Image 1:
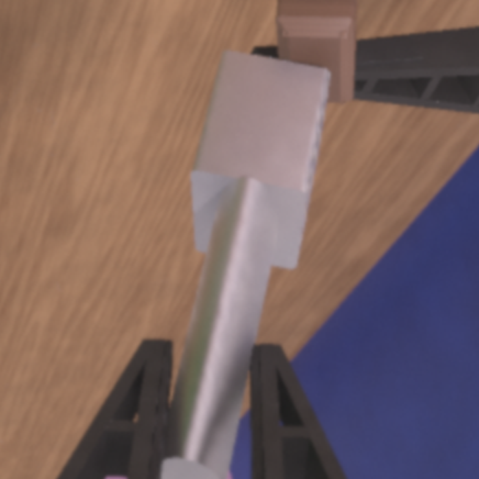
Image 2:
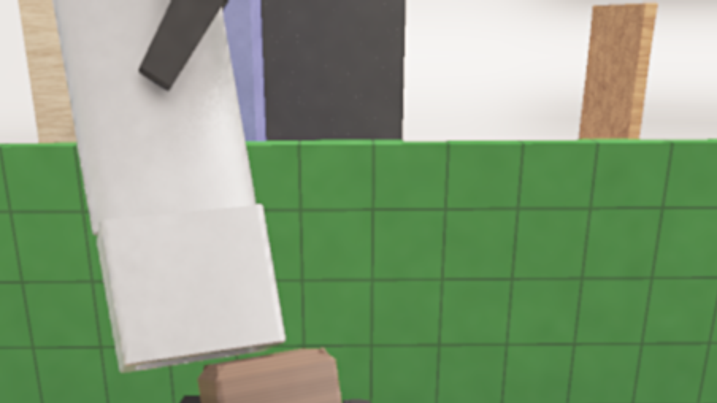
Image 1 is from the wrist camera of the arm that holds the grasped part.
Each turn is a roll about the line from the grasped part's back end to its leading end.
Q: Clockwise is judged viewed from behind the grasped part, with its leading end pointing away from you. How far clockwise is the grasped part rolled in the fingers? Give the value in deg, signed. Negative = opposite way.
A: -2

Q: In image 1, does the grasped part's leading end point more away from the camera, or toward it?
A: Away
